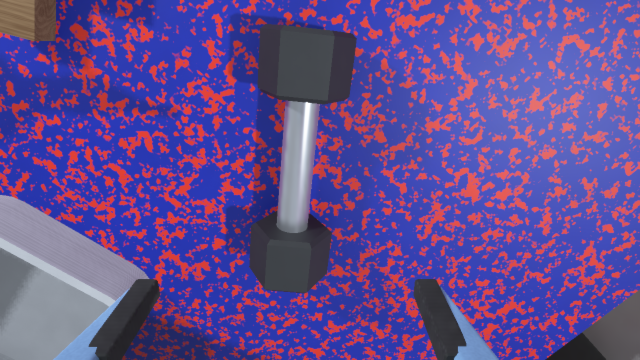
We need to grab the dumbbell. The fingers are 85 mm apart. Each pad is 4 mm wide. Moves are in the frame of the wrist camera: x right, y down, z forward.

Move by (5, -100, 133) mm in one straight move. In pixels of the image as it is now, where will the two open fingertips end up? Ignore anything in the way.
(248, 85) and (373, 85)

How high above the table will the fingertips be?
29 mm

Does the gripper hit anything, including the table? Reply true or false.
false

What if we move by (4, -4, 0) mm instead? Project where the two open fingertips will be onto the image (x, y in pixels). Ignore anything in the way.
(170, 274) and (424, 274)

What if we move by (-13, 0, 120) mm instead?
(216, 235) and (348, 235)
